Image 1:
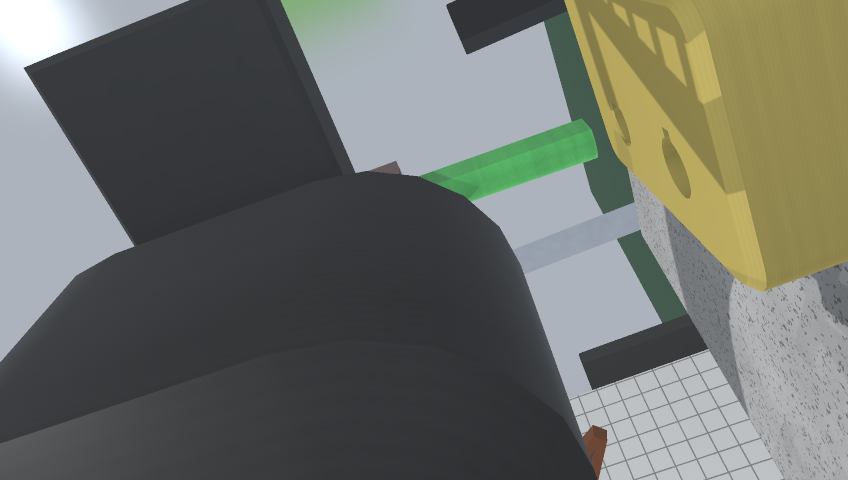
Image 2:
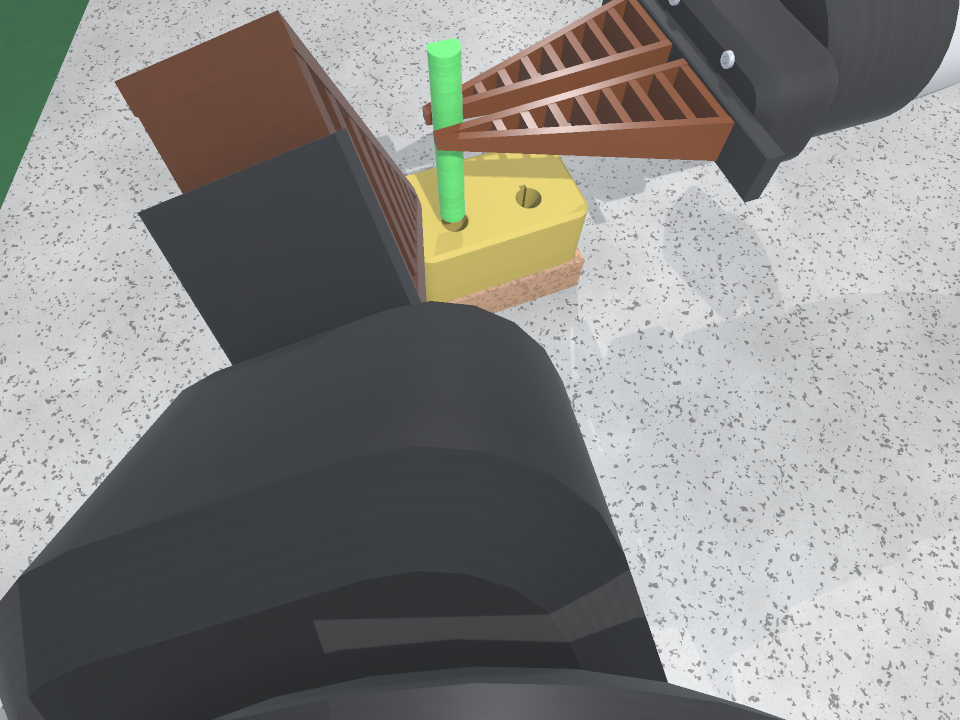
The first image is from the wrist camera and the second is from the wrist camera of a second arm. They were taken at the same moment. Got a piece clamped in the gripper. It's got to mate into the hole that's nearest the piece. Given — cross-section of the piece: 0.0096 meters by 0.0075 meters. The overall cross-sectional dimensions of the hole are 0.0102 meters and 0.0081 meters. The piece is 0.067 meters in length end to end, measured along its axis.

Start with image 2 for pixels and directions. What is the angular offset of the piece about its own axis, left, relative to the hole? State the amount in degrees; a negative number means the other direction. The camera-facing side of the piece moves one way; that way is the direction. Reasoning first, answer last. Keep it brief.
Across its tip, its midline runs from [440, 215] to [464, 209]
Matched to the hole, that would run from [440, 216] to [464, 209]
So it's rolled about 2° left
So: 2
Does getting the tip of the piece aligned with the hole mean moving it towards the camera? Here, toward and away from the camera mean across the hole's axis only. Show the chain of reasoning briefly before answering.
Image 2: tip at [452, 212], hole at [455, 220]
Image 1: tip at [589, 135], hole at [619, 120]
Let g be the gap along the axis, d the offset away from image 2's camera, and s the offset to the right in image 2
s ≈ -0.9 mm
In image 2 it looks 2.8 mm out along the axis: 0.62 g + 0.78 d = 2.8
In image 1 it looks 6.5 mm out along the axis: 0.98 g - 0.11 d - 0.14 s = 6.5
Solving: g = 6.3 mm, d = -1.5 mm
So: No
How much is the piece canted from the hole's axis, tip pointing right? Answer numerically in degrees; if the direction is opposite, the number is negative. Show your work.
Tip at [452, 212]
50 mm back along its center line: [446, 99]
If it were straight, that would be at [449, 105]
The difference has a component of 2.4 px left
At about 3.3 px/mm, that's 2.4 / 3.3 = 0.7 mm
Its back end leans asin(0.7 / 50) = 1° that way, so its tip points right
So: 1
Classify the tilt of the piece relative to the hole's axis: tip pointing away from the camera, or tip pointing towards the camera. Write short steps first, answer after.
If it were straight, the piece would be seen about 39° from end-on
It's seen about 42° from end-on
Its back end leans 42 - 39 = 3° away from the camera, so its tip points towards the camera
So: Towards
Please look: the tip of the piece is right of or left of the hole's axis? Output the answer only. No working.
Left
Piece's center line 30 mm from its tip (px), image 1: [451, 184]
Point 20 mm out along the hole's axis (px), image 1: [526, 159]
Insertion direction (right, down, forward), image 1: [0.92, -0.37, -0.14]
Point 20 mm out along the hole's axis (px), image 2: [454, 184]
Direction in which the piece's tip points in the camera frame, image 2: [-0.01, 0.47, 0.88]
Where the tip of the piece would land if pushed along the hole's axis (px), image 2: [452, 223]
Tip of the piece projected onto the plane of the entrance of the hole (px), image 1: [619, 123]
